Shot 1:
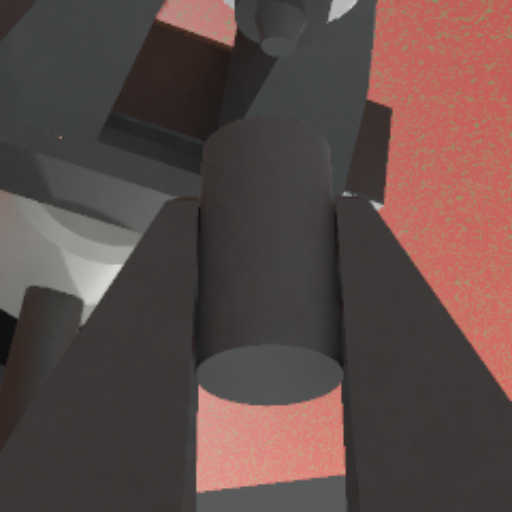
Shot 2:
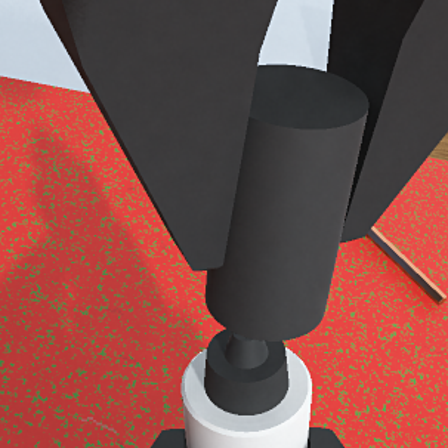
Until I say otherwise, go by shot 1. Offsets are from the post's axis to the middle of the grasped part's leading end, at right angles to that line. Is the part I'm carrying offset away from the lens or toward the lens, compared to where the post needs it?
It's offset away from the lens.

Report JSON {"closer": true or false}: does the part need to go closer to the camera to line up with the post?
{"closer": true}

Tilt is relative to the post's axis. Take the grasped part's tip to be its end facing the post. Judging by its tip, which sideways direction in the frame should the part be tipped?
Right

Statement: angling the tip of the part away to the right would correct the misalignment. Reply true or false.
true
